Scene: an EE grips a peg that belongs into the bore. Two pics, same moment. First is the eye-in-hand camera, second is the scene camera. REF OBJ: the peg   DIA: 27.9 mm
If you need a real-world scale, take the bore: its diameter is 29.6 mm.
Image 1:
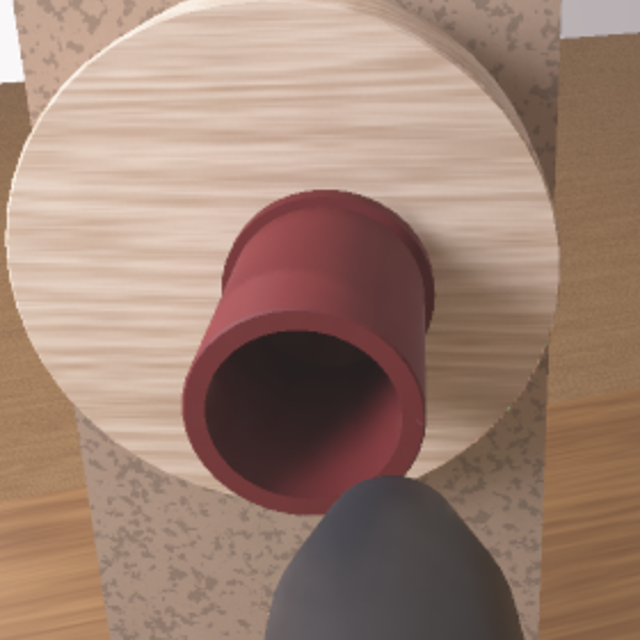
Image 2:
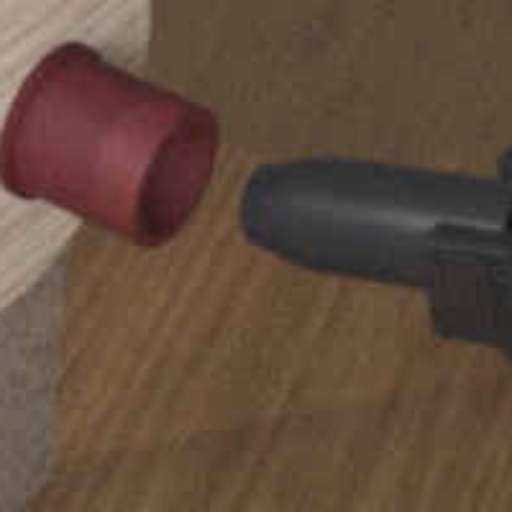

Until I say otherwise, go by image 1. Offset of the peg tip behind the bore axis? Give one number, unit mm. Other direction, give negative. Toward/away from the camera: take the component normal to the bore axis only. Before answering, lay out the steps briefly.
Image 1: leading end at (391, 549), bore at (302, 417)
Image 2: leading end at (261, 204), bore at (177, 179)
Let g be the gap along the axis, d the offset away from image 1's camera, and s the offset to the right in image 1
s ≈ 14.4 mm
In image 1 it looks 13.6 mm out along the axis: 0.63 g + 0.78 d - 0.07 s = 13.6
In image 2 it looks 20.6 mm out along the axis: 0.91 g + 0.23 d + 0.34 s = 20.6
Solving: g = 15.7 mm, d = 6.0 mm
So: 6.0

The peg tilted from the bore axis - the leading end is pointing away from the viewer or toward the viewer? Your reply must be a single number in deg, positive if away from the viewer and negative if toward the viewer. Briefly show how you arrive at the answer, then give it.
If it were straight, the peg would be seen about 46° from end-on
It's seen about 29° from end-on
Its rear end leans 46 - 29 = 17° toward the viewer, so its leading end points away from the viewer
So: 17
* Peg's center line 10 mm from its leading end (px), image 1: (392, 595)
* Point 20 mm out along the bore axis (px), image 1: (281, 524)
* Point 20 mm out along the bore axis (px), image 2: (248, 212)
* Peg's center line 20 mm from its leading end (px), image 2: (335, 215)
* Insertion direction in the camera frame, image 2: [-0.77, -0.38, 0.51]
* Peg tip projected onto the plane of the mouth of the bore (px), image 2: (205, 179)
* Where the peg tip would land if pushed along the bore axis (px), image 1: (394, 462)

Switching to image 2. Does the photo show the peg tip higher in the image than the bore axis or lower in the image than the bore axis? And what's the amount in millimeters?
2.9 mm higher

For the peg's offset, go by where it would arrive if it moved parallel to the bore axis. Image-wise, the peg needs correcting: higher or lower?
Lower

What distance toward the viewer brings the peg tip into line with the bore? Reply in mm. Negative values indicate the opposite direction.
15.4

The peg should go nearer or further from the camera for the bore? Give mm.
Nearer, 15.4 mm.
